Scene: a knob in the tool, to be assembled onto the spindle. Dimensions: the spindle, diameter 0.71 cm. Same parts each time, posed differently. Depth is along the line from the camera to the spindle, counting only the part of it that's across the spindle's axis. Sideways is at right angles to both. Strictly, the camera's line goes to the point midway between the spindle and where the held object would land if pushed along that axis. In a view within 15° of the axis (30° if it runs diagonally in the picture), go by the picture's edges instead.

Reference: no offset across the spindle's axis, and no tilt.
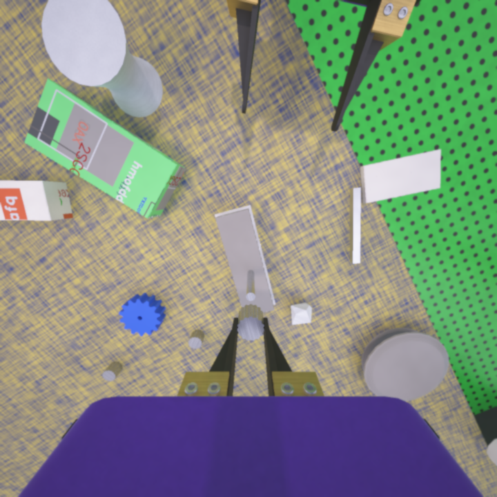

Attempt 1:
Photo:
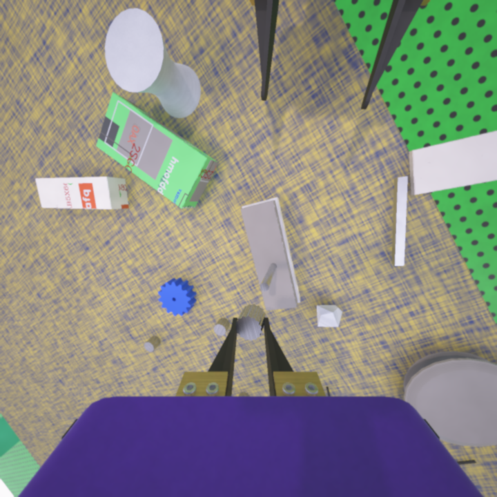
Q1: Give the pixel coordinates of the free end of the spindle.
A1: (264,287)
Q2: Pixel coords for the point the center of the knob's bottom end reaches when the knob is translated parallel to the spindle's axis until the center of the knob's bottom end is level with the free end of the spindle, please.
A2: (261,296)

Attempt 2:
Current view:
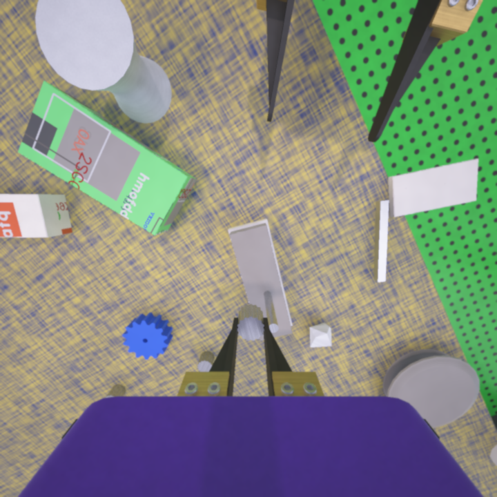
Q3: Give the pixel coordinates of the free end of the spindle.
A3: (273,328)
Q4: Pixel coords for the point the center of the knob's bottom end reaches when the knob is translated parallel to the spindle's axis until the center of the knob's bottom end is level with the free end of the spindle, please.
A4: (250,312)

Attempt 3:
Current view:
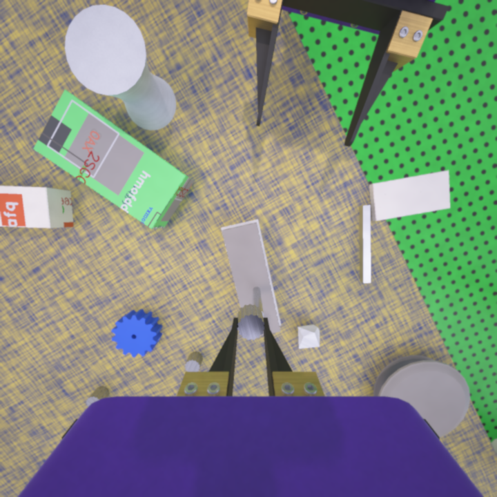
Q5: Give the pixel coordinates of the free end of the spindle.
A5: (258,315)
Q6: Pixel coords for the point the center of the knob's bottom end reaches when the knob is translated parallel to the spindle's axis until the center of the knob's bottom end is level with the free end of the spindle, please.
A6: (249,308)
